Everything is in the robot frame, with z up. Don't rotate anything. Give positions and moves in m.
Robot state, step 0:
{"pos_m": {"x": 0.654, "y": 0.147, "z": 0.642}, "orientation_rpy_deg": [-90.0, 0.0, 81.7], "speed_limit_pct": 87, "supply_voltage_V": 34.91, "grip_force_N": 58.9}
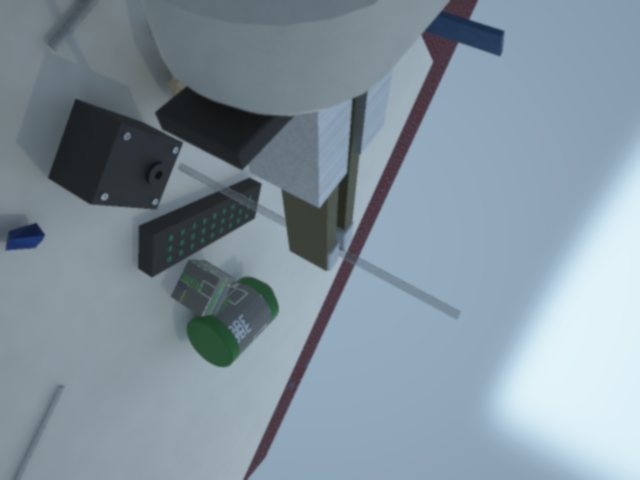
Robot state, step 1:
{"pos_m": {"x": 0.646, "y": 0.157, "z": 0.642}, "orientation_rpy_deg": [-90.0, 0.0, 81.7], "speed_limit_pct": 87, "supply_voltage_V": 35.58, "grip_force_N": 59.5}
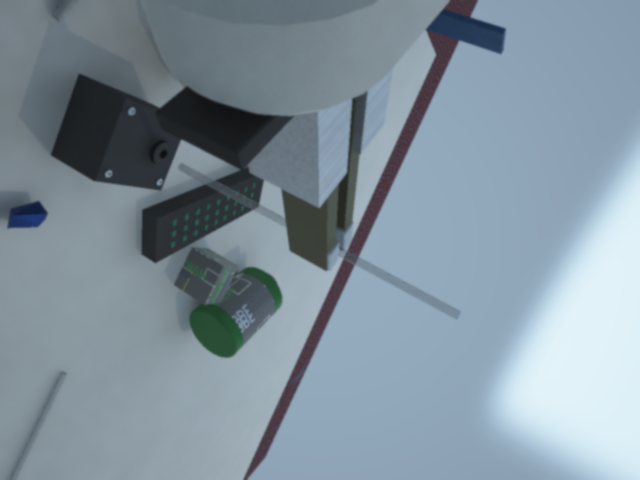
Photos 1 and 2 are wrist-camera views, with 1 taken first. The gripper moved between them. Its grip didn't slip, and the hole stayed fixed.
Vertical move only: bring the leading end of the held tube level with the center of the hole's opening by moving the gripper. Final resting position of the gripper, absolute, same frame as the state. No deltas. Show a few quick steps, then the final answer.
Now at {"x": 0.646, "y": 0.157, "z": 0.642}
Move by {"x": 0.000, "y": 0.000, "z": -0.012}
x: 0.646 + 0.000 = 0.646
y: 0.157 + 0.000 = 0.157
z: 0.642 - 0.012 = 0.630
Final answer: {"x": 0.646, "y": 0.157, "z": 0.630}
